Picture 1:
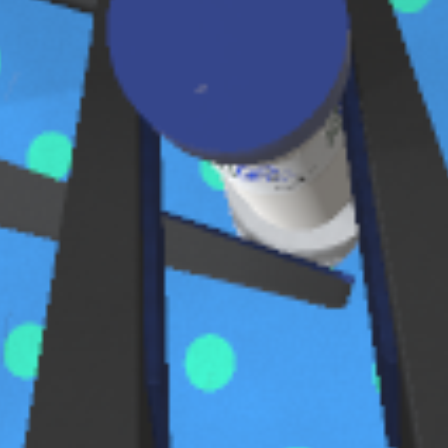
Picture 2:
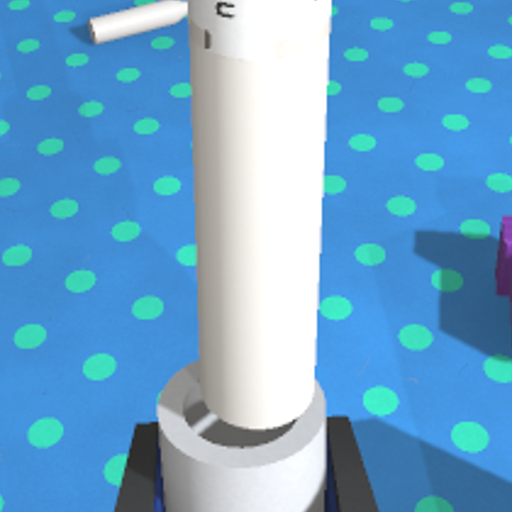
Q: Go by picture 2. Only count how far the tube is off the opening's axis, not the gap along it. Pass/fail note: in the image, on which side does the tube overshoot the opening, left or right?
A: Right
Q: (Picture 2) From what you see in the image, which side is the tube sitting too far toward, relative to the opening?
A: The right
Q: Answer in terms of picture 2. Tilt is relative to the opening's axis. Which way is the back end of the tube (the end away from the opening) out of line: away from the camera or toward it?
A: Toward it
